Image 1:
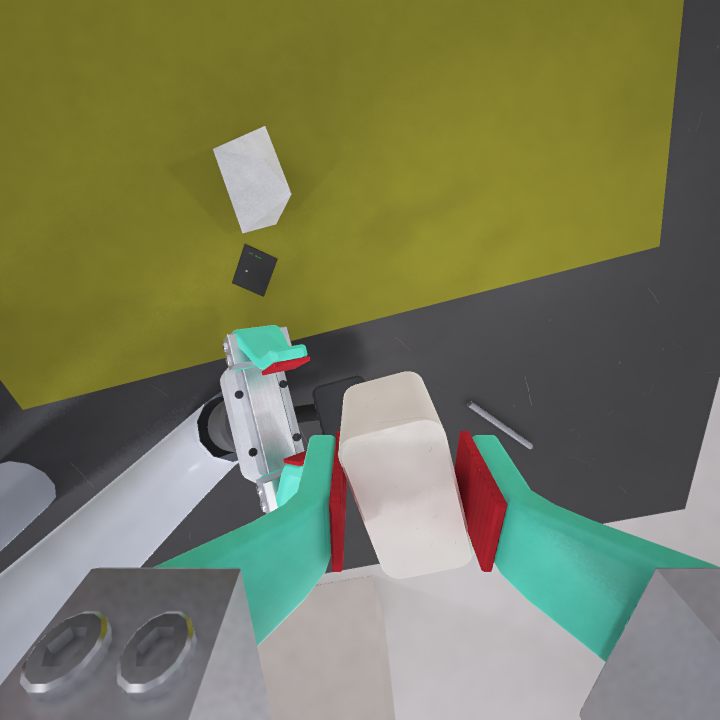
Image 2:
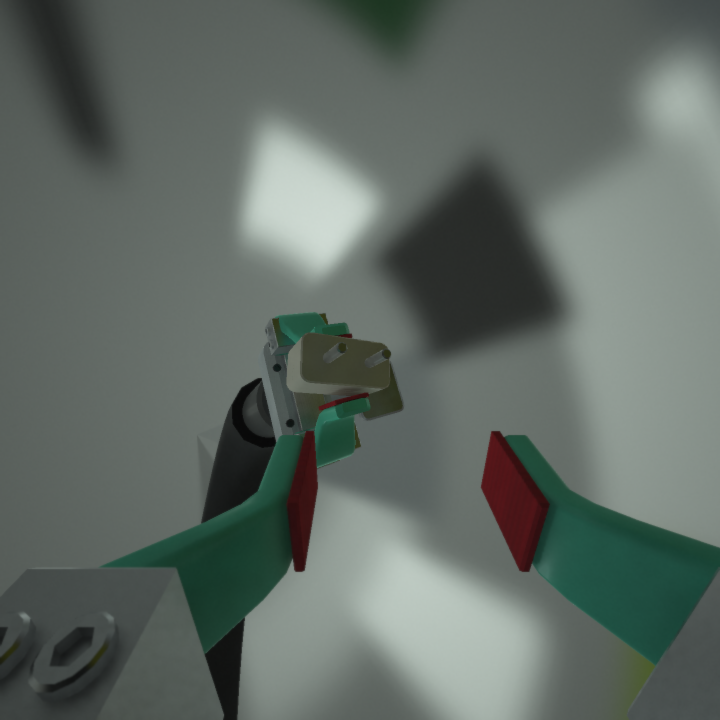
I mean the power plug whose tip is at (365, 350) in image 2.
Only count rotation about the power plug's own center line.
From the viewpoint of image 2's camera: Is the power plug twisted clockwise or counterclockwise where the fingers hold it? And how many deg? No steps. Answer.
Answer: clockwise, 17°

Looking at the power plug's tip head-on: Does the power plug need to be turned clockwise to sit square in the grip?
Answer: no

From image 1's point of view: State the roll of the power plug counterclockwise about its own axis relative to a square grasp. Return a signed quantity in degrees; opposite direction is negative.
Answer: 17

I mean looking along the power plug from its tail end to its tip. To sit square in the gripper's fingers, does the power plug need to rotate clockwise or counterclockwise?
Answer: clockwise
